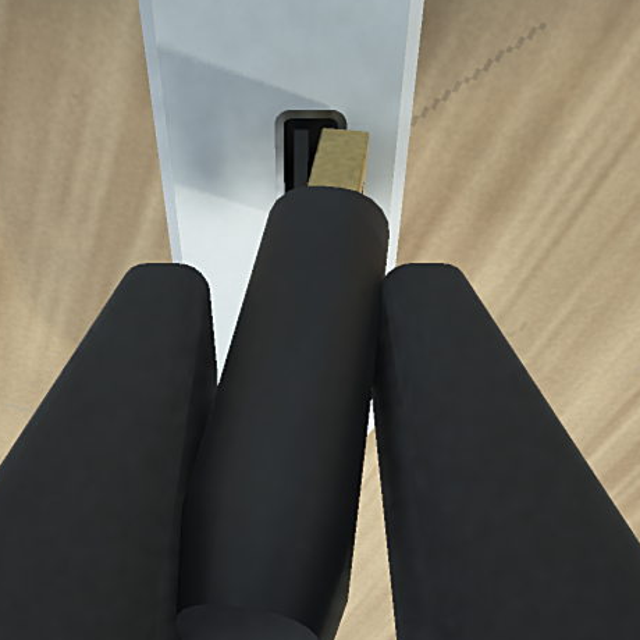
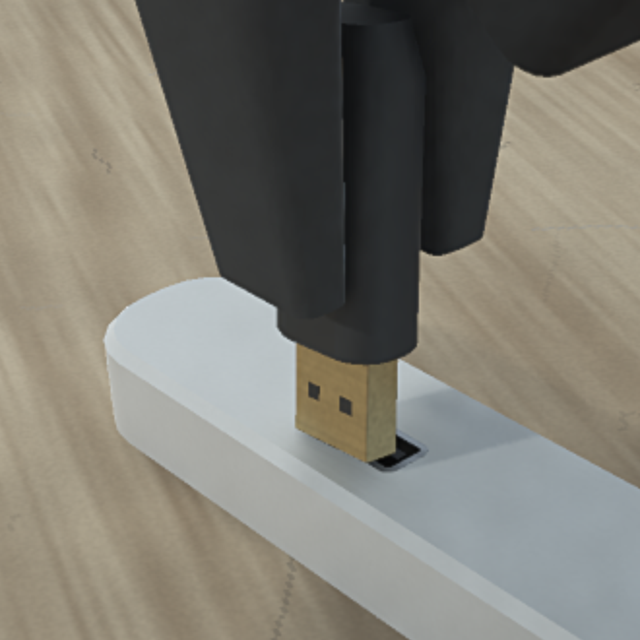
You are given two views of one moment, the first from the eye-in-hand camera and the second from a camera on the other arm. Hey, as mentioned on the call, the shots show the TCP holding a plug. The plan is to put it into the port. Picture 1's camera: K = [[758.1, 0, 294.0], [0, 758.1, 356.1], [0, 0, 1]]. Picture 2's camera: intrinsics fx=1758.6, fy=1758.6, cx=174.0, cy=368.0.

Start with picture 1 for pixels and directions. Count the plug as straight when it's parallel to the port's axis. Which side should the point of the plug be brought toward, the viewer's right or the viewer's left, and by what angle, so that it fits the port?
The viewer's left, 9°
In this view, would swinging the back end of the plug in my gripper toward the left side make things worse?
Yes
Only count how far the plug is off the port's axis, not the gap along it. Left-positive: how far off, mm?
-3.3 mm
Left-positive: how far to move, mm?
3.3 mm
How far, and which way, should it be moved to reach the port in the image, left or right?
3.3 mm left
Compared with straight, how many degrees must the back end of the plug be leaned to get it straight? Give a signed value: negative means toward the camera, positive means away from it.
-5°
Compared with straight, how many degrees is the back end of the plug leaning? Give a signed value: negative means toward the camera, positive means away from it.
+5°
